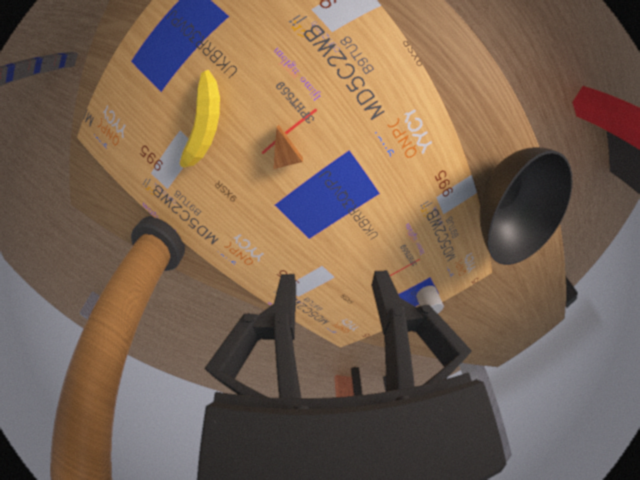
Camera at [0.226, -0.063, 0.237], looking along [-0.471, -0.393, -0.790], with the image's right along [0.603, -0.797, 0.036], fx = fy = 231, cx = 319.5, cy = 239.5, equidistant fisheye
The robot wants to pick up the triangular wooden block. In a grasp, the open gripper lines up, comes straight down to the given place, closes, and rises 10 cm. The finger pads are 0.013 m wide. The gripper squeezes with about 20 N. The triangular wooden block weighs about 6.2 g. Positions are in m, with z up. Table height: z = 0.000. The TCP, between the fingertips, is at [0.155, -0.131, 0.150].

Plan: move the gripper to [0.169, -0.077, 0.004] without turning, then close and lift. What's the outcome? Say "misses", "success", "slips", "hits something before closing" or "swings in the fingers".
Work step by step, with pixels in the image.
Open fingertips: [267, 142] and [310, 140]
Their height above the table: 0.004 m
Way in: clear.
The fingers overlap it by 0.012 m from their tips.
Width at the pads: 0.017 m
Once gripped, the pads press on it about 20° from head-on.
Weight: about 6.2 g
Center of mass: [284, 151], 0.009 m horizontally from the middle of where it's gripped
The pads can hold that.
Answer: success

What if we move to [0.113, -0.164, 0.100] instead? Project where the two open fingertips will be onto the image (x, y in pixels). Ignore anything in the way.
[303, 280] and [353, 278]

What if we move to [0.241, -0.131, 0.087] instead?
[374, 133] and [432, 139]
